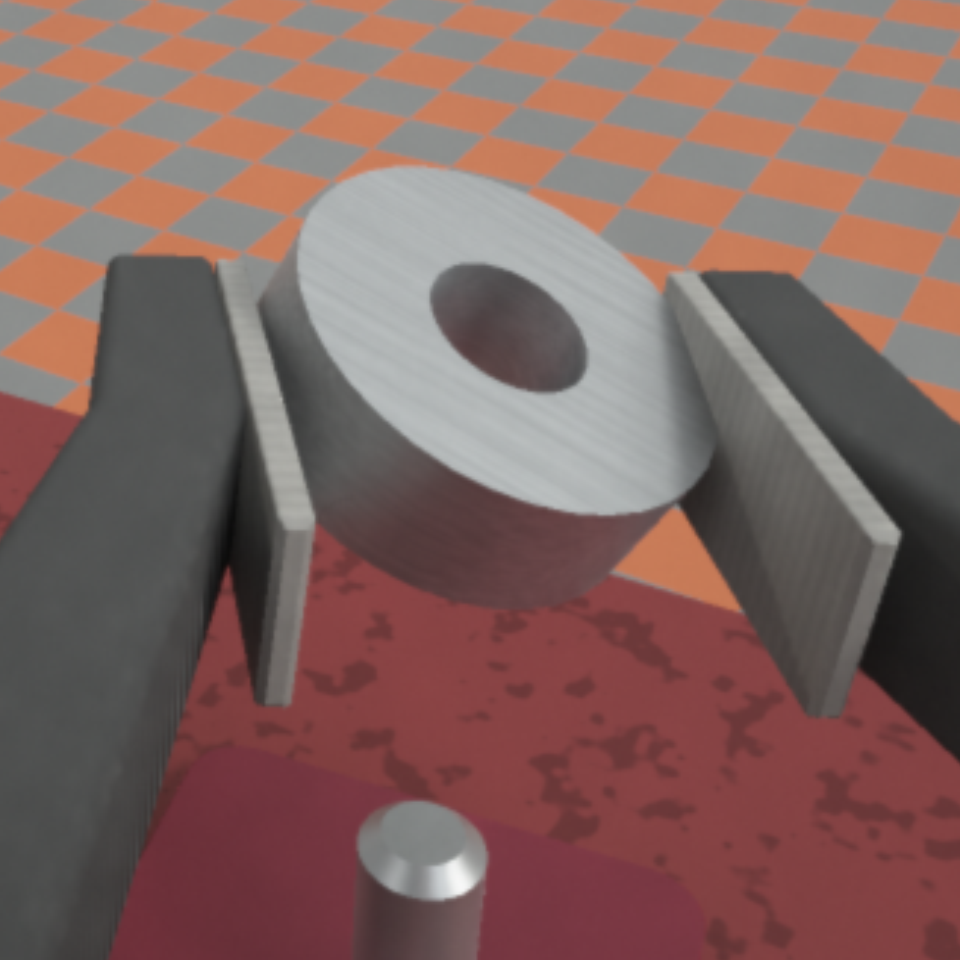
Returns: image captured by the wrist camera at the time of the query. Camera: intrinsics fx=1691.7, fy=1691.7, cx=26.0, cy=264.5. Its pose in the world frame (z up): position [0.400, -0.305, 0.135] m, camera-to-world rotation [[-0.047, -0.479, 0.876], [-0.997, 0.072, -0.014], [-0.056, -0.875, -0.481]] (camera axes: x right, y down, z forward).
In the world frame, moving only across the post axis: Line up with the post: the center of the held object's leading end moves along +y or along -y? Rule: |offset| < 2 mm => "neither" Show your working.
Move right ≈ 1.3 mm, along [-0.30, -0.96, 0.00]
Move to the far side ≈ -3.1 mm, along [0.96, -0.30, 0.00]
y: 1.3 × -0.96 + -3.1 × -0.3 = -0.3 mm
Answer: neither
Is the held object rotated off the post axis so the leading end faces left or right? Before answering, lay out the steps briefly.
Leading end at [434, 427]
10 mm back along its center line: [508, 327]
If it were straight, that would be at [443, 294]
The difference has a component of 66.8 px right
At about 16.83 px/mm, that's 66.8 / 16.83 = 4.0 mm
Its tail end leans asin(4.0 / 10) = 24° that way, so its leading end points left
Answer: left
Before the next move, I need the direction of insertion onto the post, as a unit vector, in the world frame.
[0.00, 0.00, -1.00]
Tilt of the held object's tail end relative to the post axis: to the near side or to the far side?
near side
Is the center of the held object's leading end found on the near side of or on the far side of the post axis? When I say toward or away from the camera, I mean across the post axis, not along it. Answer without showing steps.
far side
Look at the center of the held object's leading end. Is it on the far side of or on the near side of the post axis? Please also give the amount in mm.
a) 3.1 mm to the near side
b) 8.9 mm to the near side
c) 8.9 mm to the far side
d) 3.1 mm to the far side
d
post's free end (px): [423, 833]
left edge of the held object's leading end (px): [236, 348]
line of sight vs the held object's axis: 49 degrees
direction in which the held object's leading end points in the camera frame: [-0.29, 0.68, 0.68]
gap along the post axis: 33.3 mm
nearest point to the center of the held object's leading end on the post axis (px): [453, 457]
